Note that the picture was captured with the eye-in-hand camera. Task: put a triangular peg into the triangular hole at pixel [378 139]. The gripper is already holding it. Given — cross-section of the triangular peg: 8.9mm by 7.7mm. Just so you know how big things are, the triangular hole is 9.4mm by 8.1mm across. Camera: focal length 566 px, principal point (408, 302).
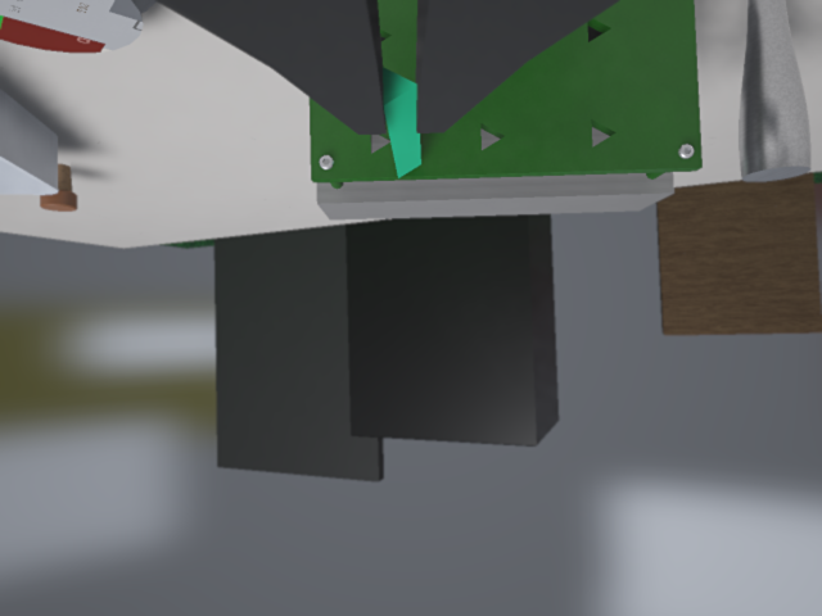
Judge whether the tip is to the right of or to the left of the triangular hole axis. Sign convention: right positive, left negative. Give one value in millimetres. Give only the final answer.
8
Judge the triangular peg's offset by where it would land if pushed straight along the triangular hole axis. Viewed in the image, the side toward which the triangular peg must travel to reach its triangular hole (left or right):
Left
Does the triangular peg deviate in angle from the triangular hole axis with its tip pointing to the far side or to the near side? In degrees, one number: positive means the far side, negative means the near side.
0
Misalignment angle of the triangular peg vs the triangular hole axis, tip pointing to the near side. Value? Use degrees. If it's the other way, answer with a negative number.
0
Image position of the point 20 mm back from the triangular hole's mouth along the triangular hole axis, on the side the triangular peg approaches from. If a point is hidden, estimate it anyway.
(374, 117)
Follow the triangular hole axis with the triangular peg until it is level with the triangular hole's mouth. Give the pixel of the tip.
(405, 166)
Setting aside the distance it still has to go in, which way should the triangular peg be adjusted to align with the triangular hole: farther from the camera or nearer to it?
Farther
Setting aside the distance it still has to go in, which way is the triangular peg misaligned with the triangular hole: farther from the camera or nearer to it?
Nearer
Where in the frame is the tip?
(405, 164)
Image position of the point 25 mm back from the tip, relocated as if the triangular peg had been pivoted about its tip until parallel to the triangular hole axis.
(404, 140)
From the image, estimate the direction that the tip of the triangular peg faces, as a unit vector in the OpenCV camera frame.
[0.03, 0.03, 1.00]
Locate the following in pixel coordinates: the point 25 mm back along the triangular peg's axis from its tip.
(402, 141)
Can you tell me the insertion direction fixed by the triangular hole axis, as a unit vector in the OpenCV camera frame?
[0.01, 0.04, 1.00]
